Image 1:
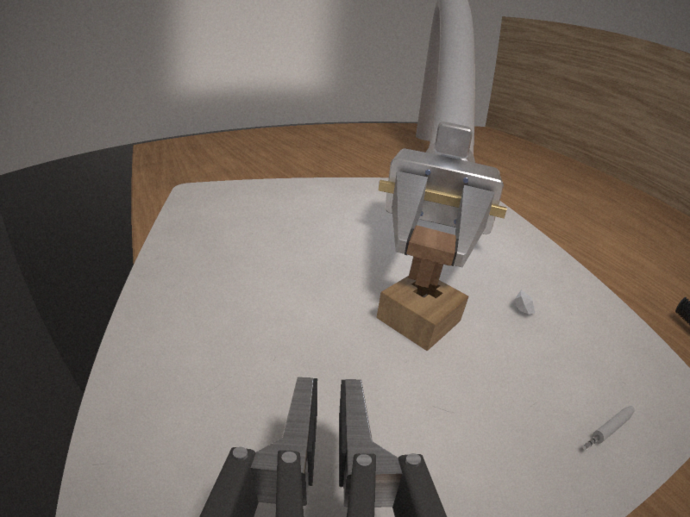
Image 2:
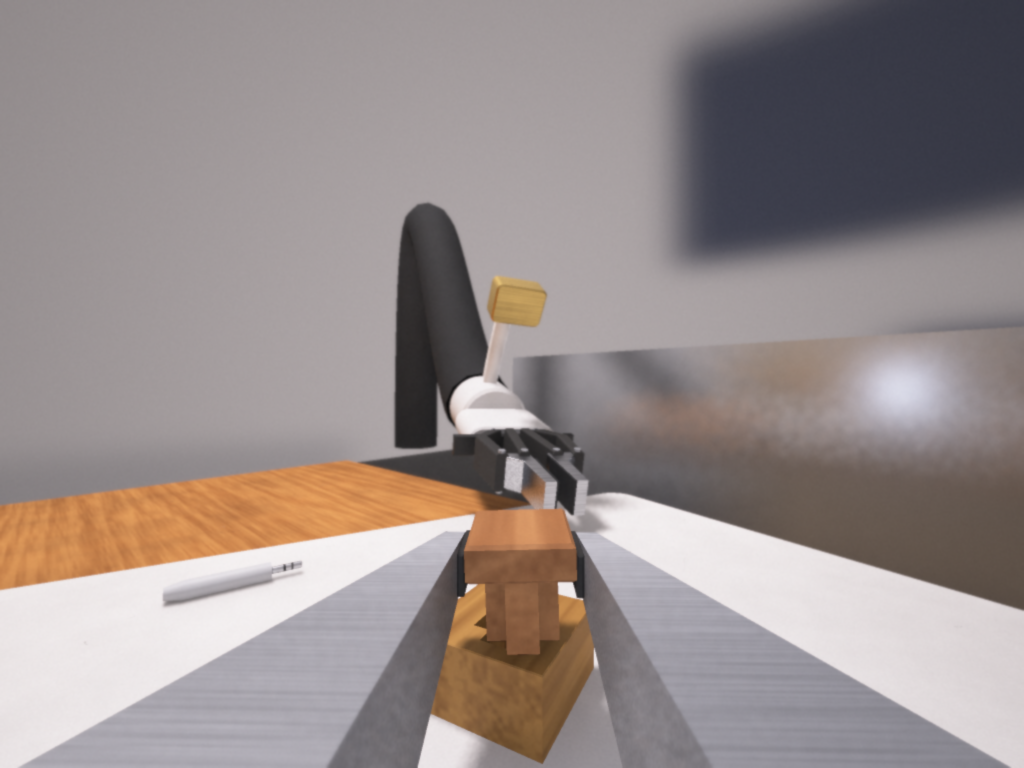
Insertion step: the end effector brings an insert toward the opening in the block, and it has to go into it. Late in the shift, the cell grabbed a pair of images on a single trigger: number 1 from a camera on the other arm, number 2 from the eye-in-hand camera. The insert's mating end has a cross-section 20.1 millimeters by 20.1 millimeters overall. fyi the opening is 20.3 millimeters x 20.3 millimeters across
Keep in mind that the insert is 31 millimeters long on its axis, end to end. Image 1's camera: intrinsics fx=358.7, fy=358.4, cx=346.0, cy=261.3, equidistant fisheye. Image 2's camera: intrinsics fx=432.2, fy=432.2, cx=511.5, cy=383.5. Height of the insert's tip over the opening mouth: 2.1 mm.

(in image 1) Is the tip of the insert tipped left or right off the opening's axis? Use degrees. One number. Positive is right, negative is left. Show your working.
Tip at (423, 279)
30 mm back along its center line: (433, 239)
If it were straight, that would be at (432, 239)
The difference has a component of 1.5 px right
At about 1.58 px/mm, that's 1.5 / 1.58 = 0.9 mm
Its top leans asin(0.9 / 30) = 2° that way, so its tip points left
Final answer: -2

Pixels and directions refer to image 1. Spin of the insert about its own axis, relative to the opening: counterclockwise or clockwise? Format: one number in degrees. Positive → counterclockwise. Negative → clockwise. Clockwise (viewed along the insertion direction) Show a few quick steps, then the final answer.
Across its tip, its midline runs from (409, 275) to (436, 282)
Matched to the opening, that would run from (412, 273) to (434, 285)
So it's rolled about 27° counterclockwise
Final answer: 27

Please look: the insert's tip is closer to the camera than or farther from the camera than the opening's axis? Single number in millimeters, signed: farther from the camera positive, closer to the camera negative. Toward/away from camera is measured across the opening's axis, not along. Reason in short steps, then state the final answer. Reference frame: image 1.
Image 1: tip at (423, 279), opening at (427, 288)
Image 2: tip at (523, 632), opening at (510, 626)
Let g be the gap along the axis, d the offset away from image 1's camera, and s the offset to the right in image 1
s ≈ -3.9 mm
In image 1 it looks 5.4 mm out along the axis: 0.83 g + 0.56 d + 0.01 s = 5.4
In image 2 it looks -1.5 mm out along the axis: 0.88 g - 0.48 d + 0.01 s = -1.5
Solving: g = 2.0 mm, d = 6.7 mm
Final answer: 6.7

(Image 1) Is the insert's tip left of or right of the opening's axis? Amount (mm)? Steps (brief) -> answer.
Tip at (423, 279), opening at (427, 288)
Gap along the axis ≈ 2.1 mm
Pushed straight in, it lands at (422, 281)
Its miss has a component of 5.9 px left
Scale that way ≈ 1.5 px/mm
Offset = 5.9 / 1.5 = 3.9 mm
Final answer: left, 3.9 mm

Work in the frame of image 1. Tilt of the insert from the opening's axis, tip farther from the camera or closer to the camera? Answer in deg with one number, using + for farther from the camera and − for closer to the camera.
-3

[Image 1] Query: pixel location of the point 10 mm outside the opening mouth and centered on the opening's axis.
(430, 276)

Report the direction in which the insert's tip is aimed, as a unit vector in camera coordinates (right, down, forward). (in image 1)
[-0.13, 0.86, 0.49]

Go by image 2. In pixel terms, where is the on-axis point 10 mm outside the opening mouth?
(510, 593)

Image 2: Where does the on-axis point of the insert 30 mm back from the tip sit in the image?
(520, 529)

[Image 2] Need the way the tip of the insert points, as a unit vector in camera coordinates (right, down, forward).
[0.03, 1.00, 0.04]

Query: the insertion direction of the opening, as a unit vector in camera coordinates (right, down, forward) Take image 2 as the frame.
[0.00, 1.00, -0.01]

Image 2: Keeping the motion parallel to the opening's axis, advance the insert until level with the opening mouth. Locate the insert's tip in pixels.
(523, 639)

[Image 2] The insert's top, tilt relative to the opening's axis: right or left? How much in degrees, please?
left, 2 degrees

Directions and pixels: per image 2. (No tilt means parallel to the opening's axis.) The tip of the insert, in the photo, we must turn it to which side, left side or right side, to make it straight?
left

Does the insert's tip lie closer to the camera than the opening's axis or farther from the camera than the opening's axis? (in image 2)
closer
